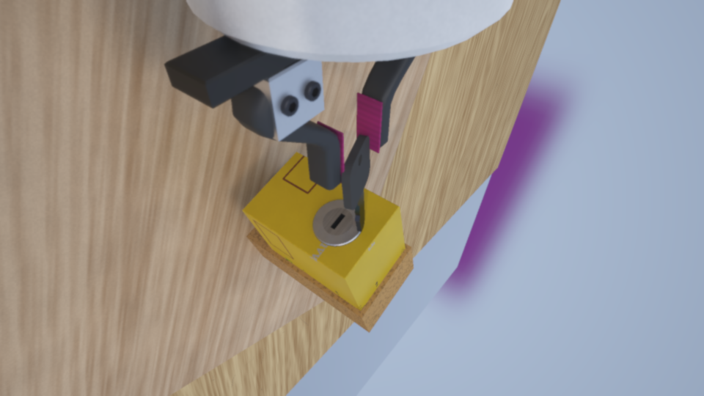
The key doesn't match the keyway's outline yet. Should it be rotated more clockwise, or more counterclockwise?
It should be rotated more clockwise.

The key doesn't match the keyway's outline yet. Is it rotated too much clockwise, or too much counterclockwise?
It's rotated too much counterclockwise.

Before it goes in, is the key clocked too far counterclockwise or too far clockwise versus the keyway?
counterclockwise

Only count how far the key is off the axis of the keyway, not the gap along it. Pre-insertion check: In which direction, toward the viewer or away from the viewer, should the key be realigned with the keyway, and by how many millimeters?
Away from the viewer, 7.7 mm

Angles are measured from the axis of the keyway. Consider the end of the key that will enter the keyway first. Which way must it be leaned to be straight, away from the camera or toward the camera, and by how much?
Away from the camera, 6.2°

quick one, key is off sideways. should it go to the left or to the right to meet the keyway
to the left

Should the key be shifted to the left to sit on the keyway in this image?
Yes

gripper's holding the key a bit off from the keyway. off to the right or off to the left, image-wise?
to the right

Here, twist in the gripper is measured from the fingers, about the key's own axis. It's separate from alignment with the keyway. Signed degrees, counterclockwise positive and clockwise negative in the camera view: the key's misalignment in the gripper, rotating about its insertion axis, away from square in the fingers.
18.8°

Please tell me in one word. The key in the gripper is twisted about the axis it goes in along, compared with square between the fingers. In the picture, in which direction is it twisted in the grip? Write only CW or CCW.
CCW

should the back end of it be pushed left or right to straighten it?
left
